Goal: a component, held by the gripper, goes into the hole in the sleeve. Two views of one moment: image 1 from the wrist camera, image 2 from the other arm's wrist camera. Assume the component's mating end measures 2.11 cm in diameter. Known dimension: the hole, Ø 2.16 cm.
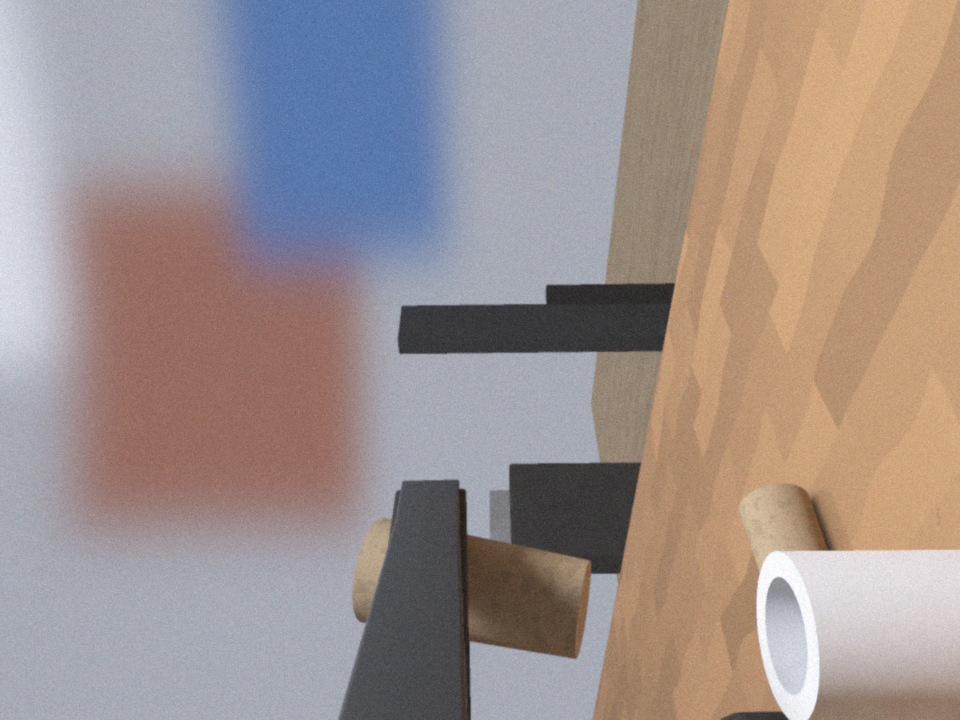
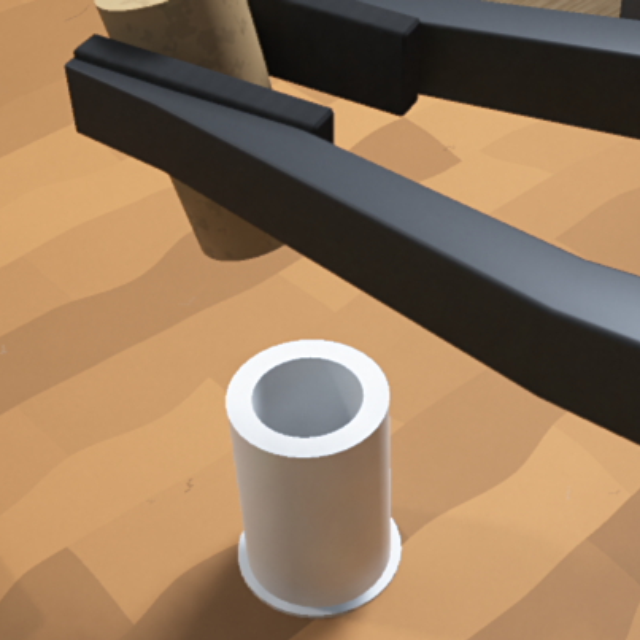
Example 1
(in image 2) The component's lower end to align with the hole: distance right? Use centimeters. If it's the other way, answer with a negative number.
0.7

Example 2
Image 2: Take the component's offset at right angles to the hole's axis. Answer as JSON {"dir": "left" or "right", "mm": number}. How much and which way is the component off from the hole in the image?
{"dir": "left", "mm": 7}

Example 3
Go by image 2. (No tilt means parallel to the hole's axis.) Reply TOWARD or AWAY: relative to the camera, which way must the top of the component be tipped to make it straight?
TOWARD

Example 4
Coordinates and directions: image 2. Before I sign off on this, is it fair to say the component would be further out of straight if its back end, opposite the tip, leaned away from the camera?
Yes

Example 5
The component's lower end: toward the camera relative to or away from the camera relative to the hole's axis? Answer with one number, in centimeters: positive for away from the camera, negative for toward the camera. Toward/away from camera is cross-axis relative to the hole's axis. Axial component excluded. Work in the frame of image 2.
0.4

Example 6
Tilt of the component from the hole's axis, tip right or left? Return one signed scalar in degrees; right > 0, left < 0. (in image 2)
12

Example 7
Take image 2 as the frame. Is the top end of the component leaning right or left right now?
Left
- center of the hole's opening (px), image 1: (784,634)
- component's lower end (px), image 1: (583,609)
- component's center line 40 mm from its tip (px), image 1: (398,574)
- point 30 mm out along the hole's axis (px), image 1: (628,635)
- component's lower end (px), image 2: (254,229)
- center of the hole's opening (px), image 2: (307,396)
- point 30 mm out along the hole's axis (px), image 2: (298,276)
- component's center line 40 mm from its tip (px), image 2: (176,13)
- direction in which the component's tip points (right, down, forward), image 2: [0.26, 0.78, 0.58]
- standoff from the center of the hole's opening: 3.8 cm
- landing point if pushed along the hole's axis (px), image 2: (270,383)
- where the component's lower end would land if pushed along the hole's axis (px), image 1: (770,607)
